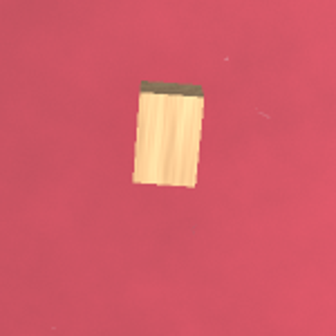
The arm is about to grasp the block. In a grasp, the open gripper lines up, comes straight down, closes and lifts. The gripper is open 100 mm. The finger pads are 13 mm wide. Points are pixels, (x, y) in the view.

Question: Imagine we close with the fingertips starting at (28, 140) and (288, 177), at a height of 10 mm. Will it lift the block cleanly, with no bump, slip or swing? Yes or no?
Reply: Yes
